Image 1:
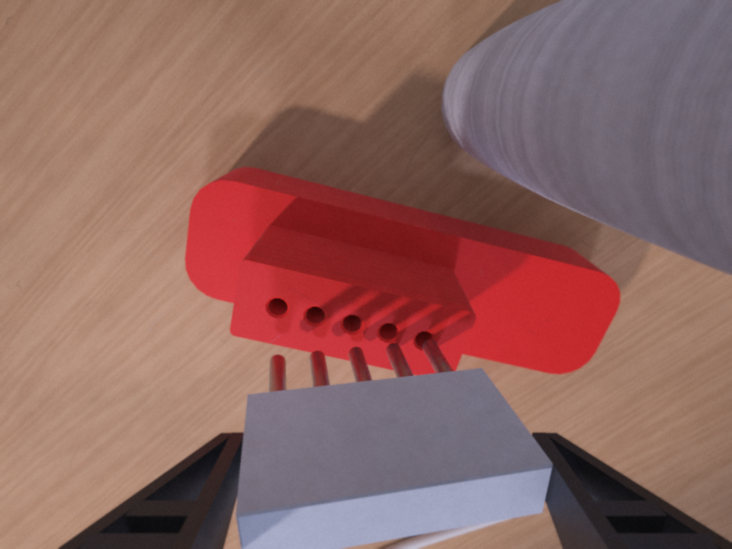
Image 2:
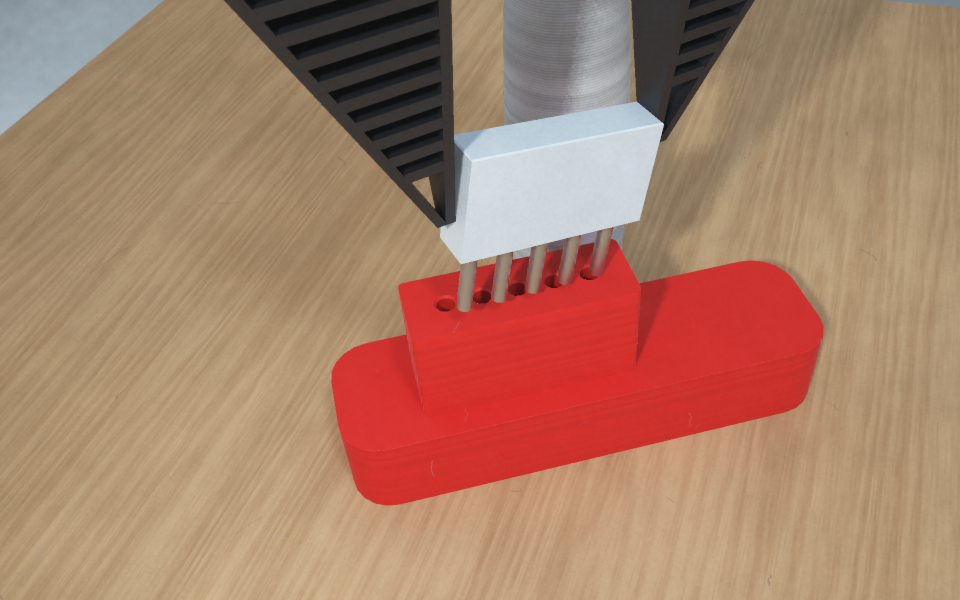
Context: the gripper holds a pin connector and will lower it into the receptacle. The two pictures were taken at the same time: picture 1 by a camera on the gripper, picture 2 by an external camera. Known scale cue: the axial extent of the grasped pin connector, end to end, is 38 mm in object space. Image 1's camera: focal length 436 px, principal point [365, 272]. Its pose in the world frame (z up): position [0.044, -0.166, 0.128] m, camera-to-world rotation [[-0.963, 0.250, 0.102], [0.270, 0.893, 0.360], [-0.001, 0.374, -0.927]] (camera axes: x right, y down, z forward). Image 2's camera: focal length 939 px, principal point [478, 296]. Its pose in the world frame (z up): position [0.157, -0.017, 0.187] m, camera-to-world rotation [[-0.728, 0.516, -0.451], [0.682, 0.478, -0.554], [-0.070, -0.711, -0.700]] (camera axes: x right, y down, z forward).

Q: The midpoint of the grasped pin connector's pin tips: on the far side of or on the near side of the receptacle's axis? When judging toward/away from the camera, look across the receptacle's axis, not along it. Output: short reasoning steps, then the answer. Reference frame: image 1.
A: Image 1: leading end at [355, 353], receptacle at [352, 324]
Image 2: leading end at [532, 288], receptacle at [517, 287]
Let g be the gap along the axis, d the offset away from image 1's camera, and s the offset to the right in image 1
s ≈ 1.0 mm
In image 1 it looks 5.9 mm out along the axis: 0.48 g + 0.88 d - 0.01 s = 5.9
In image 2 it looks -0.4 mm out along the axis: 0.72 g - 0.64 d + 0.28 s = -0.4
Solving: g = 3.4 mm, d = 4.9 mm
Answer: far side
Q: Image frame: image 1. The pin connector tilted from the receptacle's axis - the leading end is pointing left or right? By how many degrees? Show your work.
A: Leading end at [355, 353]
30 mm back along its center line: [388, 465]
If it were straight, that would be at [351, 466]
The difference has a component of 37.7 px right
At about 6.87 px/mm, that's 37.7 / 6.87 = 5.5 mm
Its rear end leans asin(5.5 / 30) = 11° that way, so its leading end points left
Answer: 11° left
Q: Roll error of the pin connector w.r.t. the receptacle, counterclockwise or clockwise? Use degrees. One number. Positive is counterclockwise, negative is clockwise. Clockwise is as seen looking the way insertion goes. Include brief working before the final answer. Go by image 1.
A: Across its leading end, its midline runs from [270, 361] to [435, 345]
Matched to the receptacle, that would run from [271, 343] to [432, 362]
So it's rolled about 14° counterclockwise
Answer: 14
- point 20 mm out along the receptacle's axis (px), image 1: [348, 381]
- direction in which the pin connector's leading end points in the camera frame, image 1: [-0.18, -0.38, 0.91]
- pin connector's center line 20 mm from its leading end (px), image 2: [545, 210]
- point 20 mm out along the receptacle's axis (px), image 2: [513, 215]
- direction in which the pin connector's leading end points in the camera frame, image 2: [-0.10, 0.76, 0.64]
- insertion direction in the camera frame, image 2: [0.07, 0.71, 0.70]
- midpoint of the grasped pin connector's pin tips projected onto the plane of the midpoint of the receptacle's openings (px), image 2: [532, 300]
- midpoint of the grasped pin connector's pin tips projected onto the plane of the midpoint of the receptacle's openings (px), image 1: [356, 344]
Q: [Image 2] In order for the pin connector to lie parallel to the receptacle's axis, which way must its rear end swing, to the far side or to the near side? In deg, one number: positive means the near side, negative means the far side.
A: 4
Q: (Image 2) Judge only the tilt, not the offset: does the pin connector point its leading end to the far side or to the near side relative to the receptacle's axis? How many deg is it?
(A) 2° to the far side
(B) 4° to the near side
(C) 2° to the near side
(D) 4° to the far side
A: B
